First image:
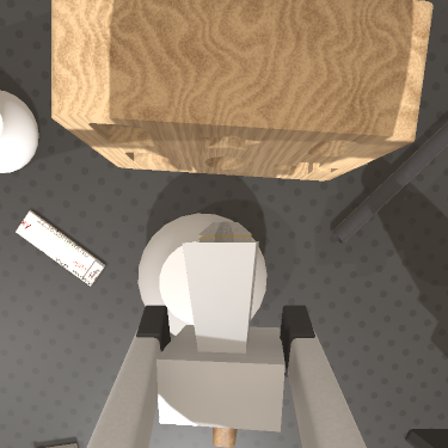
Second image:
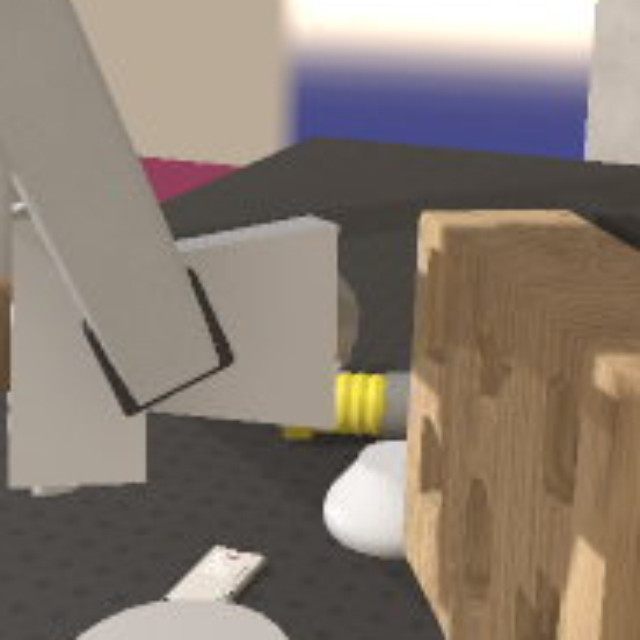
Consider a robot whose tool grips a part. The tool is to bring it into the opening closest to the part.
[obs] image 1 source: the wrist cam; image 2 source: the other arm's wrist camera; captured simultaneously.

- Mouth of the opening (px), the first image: (228, 142)
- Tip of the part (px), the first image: (225, 222)
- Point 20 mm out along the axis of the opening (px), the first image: (224, 204)
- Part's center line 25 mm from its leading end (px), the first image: (225, 301)
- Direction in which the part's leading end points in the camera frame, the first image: [-0.01, -0.99, -0.13]
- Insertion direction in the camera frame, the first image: [0.06, -0.99, -0.14]
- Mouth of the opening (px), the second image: (488, 366)
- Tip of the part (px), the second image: (354, 316)
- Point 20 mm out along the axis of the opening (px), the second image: (385, 372)
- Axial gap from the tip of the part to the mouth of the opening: 26 mm
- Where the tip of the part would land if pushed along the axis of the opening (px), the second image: (493, 310)
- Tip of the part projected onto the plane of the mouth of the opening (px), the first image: (231, 133)

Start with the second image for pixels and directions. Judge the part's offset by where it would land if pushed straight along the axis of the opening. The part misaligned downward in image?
No

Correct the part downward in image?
Yes

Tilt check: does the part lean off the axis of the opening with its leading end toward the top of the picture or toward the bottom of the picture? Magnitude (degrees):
0.7° up

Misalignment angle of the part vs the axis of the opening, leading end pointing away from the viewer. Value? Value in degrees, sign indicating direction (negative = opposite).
4.2

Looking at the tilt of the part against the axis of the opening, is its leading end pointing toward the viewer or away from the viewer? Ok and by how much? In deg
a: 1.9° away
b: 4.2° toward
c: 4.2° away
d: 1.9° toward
c

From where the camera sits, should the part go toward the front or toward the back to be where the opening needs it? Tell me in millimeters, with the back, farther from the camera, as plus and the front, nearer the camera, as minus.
+4 mm

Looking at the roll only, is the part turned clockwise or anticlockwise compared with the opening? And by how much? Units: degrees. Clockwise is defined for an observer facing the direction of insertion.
8.8° anticlockwise

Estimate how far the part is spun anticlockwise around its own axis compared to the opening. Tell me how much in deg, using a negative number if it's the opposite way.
8.8

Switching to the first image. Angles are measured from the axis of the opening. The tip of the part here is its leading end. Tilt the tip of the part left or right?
Right

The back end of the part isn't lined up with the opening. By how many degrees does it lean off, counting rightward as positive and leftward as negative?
+4.2°
